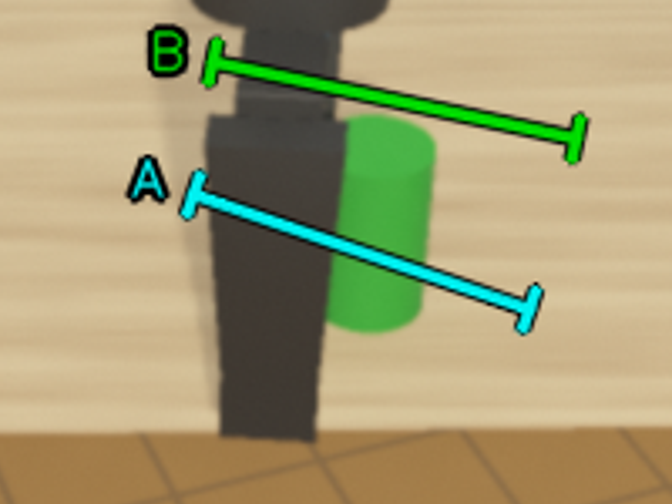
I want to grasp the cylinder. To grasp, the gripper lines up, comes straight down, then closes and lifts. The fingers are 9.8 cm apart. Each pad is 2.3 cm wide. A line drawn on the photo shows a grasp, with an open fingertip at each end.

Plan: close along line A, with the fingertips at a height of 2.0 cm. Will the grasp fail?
No
